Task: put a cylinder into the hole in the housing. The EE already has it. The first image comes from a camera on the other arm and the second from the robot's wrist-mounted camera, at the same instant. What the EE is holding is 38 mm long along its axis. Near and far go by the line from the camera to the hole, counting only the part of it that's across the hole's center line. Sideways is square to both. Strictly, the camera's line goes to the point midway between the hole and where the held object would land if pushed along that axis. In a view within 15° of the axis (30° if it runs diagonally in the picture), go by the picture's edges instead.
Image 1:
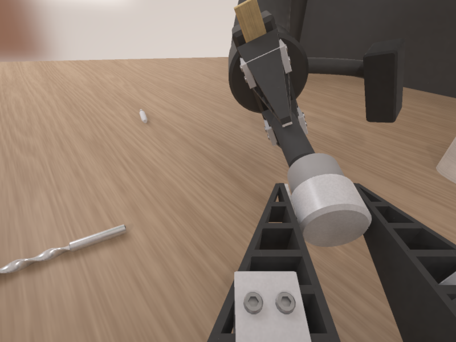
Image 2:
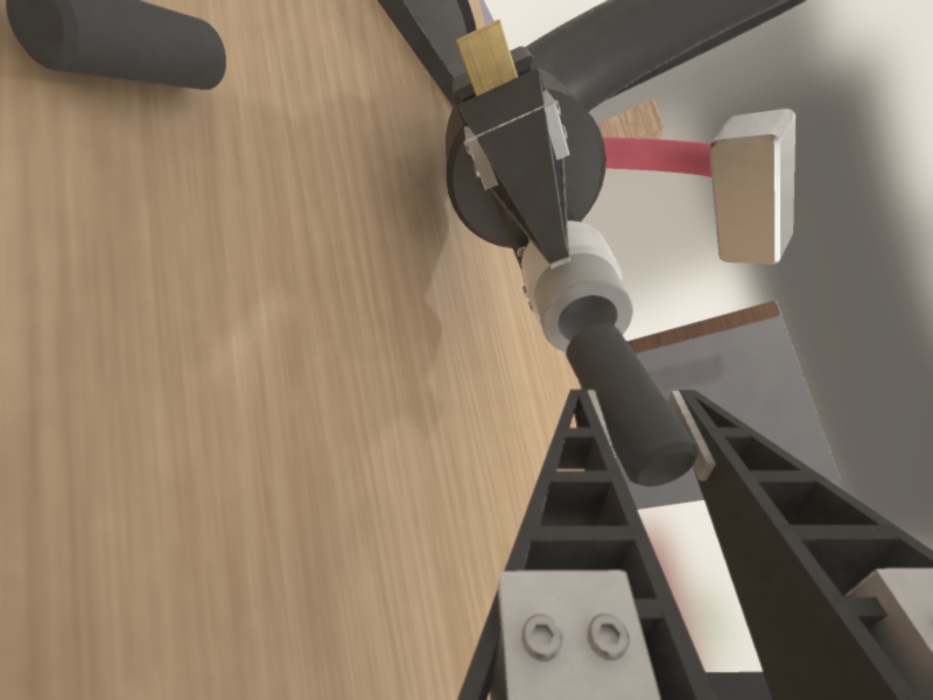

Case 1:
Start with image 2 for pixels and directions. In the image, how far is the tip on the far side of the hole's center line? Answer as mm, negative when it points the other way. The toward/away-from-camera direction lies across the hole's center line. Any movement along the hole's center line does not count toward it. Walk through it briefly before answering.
Image 2: tip at (591, 342), hole at (587, 320)
Image 1: tip at (304, 165), hole at (312, 172)
Let g be the gap along the axis, d the offset away from image 2's camera, and s the offset to the right in image 2
s ≈ -1.1 mm
In image 2 it looks 5.6 mm out along the axis: 0.63 g + 0.78 d + 0.01 s = 5.6
In image 1 it looks -2.2 mm across the axis (right is positive): -0.86 d + 0.51 s = -2.2
Solving: g = 6.5 mm, d = 1.9 mm
So: 1.9

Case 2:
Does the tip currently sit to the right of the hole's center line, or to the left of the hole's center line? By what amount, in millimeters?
Left, 1.1 mm

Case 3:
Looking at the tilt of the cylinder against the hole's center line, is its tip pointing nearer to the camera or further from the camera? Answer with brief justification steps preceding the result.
Tip at (591, 342)
30 mm back along its center line: (646, 436)
If it were straight, that would be at (625, 431)
The difference has a component of 12.5 px further from the camera
At about 2.98 px/mm, that's 12.5 / 2.98 = 4.2 mm
Its tail end leans asin(4.2 / 30) = 8° that way, so its tip points nearer to the camera
So: Nearer

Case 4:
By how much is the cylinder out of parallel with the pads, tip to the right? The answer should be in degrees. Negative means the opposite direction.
-11
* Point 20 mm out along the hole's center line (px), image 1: (302, 148)
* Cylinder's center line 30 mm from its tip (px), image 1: (286, 128)
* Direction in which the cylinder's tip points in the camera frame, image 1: [0.13, 0.75, -0.65]
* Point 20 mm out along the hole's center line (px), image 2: (607, 370)
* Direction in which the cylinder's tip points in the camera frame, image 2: [-0.21, -0.68, 0.71]
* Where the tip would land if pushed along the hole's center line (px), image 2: (585, 327)
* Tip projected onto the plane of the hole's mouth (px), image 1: (307, 174)

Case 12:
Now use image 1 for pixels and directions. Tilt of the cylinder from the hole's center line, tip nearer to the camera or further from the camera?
Further

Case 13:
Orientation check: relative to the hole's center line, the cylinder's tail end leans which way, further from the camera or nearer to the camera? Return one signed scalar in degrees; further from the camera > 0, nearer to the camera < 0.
-10
